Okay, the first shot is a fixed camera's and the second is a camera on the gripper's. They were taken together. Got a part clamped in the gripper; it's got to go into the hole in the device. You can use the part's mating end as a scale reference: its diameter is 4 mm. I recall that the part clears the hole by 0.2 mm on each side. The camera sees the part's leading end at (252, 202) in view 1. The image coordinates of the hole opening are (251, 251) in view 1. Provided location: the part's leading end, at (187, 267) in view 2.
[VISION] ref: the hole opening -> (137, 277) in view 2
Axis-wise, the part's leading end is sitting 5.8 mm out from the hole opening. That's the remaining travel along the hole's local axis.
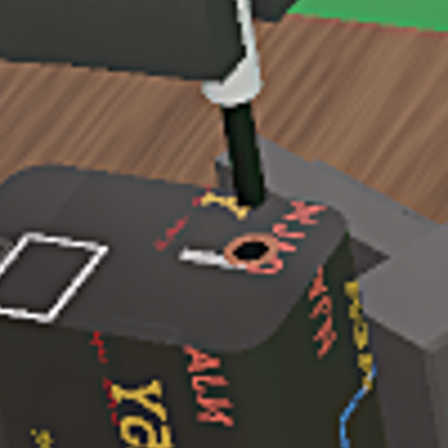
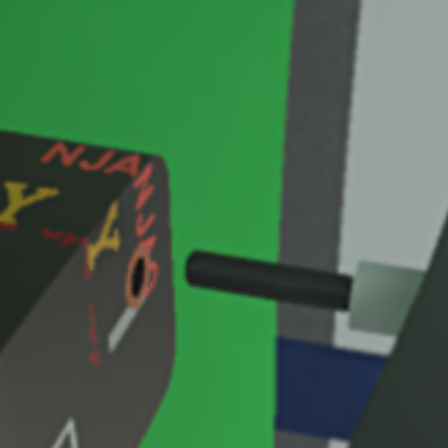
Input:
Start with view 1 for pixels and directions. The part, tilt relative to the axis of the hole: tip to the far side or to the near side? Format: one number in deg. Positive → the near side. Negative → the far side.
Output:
-2
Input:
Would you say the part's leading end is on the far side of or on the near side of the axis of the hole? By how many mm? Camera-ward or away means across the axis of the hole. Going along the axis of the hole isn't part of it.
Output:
2 mm to the far side
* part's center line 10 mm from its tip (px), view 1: (241, 139)
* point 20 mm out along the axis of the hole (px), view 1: (225, 121)
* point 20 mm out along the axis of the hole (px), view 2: (317, 308)
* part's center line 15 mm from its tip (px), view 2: (326, 290)
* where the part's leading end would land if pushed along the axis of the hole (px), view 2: (136, 257)
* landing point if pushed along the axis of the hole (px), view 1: (259, 240)
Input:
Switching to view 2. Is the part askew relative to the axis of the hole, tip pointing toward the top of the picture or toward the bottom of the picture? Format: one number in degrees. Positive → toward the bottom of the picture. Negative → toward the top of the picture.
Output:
0
